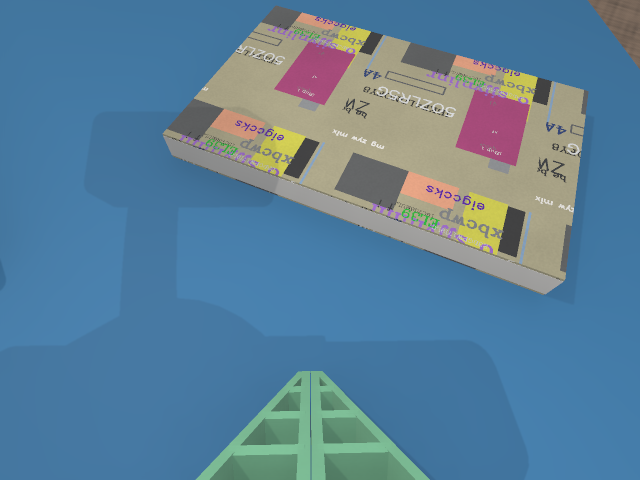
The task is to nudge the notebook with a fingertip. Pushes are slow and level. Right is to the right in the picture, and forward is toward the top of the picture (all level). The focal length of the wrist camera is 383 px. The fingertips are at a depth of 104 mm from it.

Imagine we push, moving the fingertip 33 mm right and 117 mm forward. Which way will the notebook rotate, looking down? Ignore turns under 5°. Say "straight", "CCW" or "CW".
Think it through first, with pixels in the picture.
The push goes from (310, 379) to (390, 90).
In the picture, it goes mostly up.
The center of mass is at (384, 123).
The push's line passes through the center of mass.
Pushing up, through the center of mass, slides it with almost no turn.
Answer: straight
